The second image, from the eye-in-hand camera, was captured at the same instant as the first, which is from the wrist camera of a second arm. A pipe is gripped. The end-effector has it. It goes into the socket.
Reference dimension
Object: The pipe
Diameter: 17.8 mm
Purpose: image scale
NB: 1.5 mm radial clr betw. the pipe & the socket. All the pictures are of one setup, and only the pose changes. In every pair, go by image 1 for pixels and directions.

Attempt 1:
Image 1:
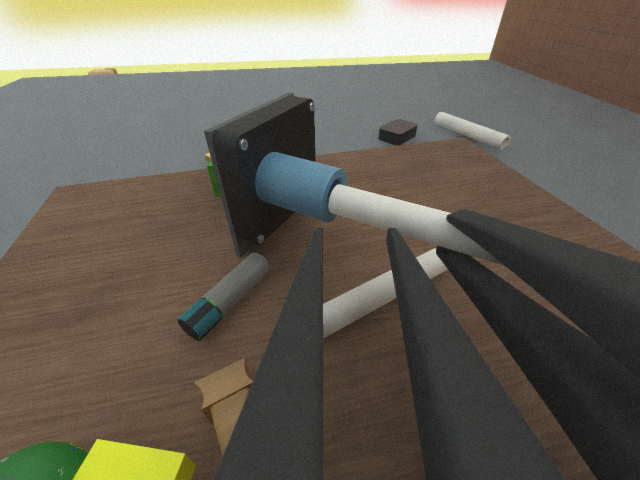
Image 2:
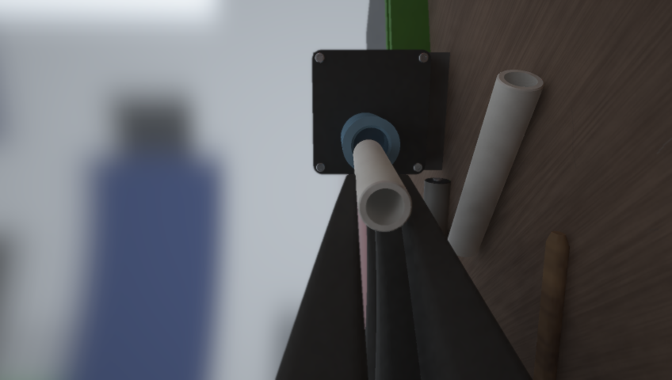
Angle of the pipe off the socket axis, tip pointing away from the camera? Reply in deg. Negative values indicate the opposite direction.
+2

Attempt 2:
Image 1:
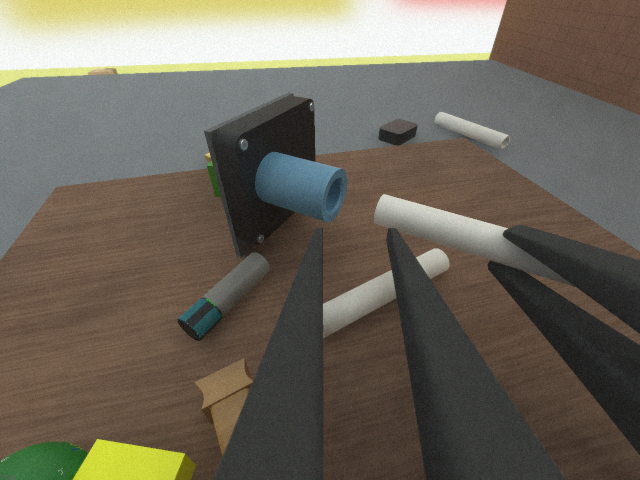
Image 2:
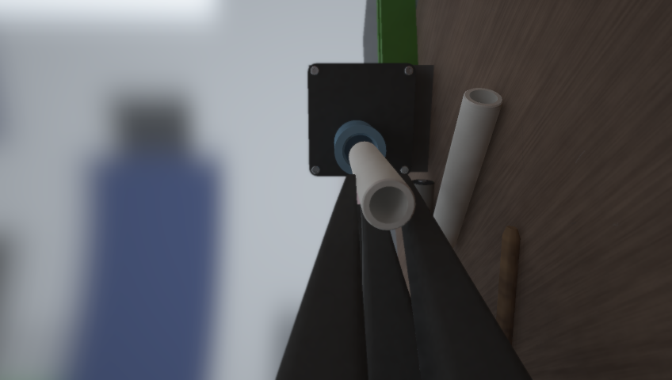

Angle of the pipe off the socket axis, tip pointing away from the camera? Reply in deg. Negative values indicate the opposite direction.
0

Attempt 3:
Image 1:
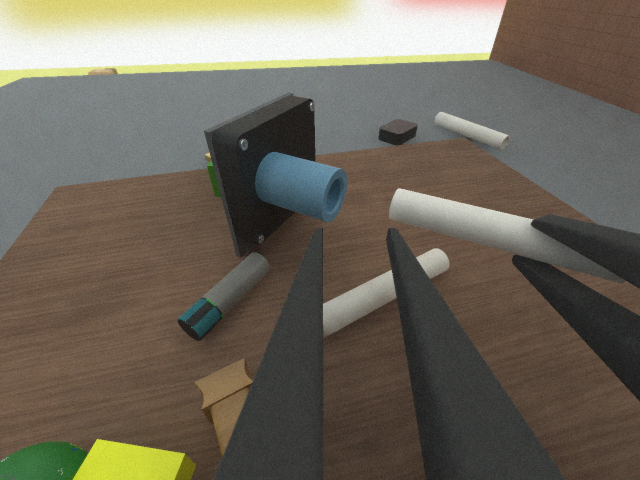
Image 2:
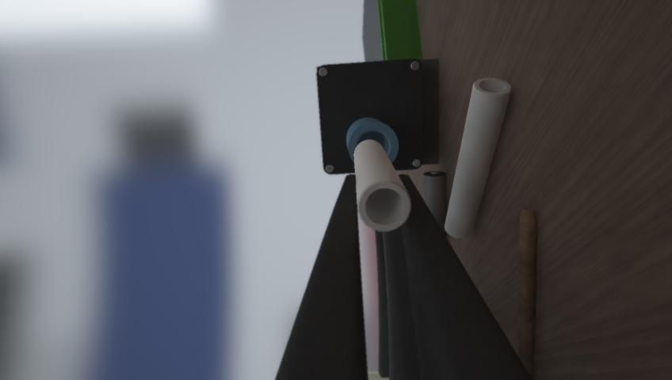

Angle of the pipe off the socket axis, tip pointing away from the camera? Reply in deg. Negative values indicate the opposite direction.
+2

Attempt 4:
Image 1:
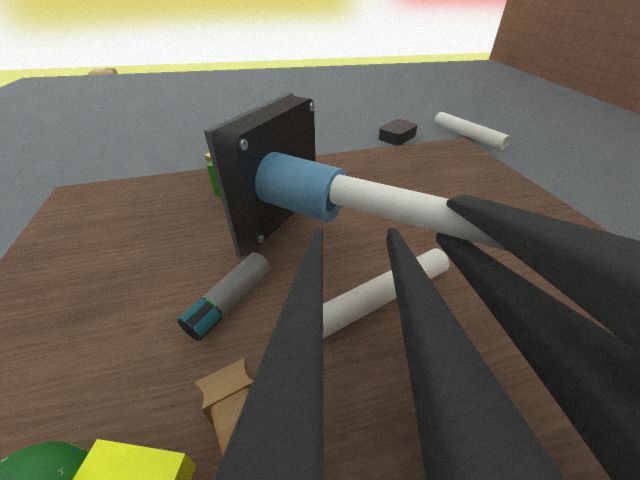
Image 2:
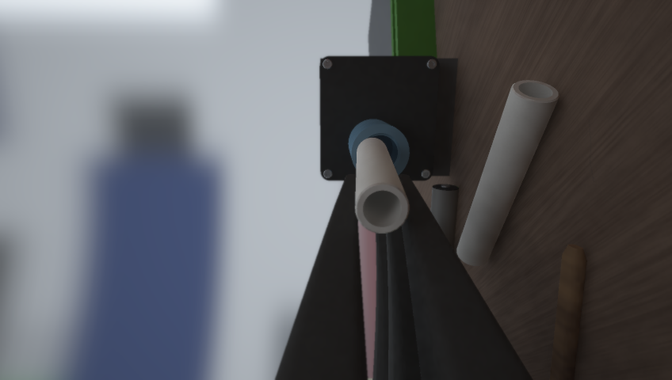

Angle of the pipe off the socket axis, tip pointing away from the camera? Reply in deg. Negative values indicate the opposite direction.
+4

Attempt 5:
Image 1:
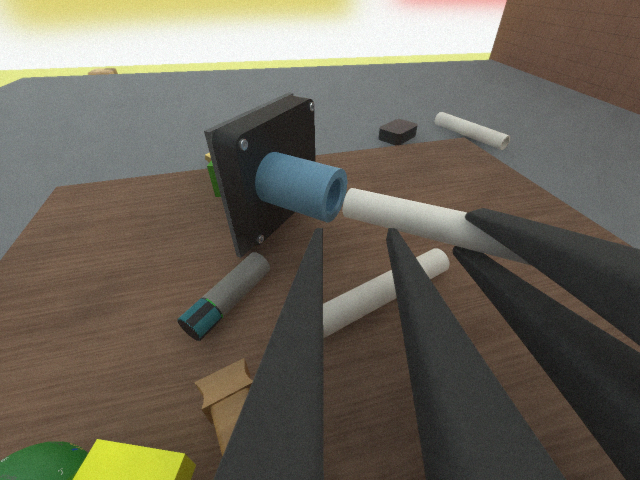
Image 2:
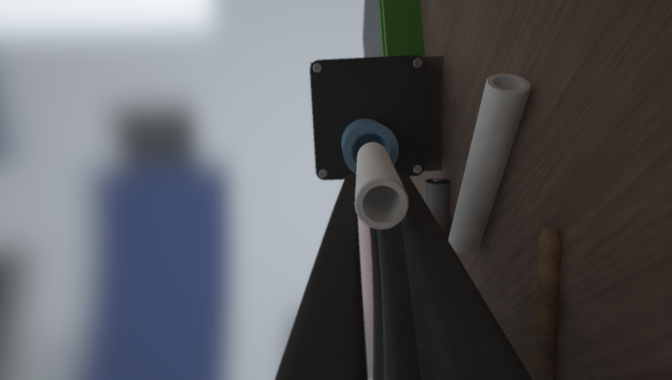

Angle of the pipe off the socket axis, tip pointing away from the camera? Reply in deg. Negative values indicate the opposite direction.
+2
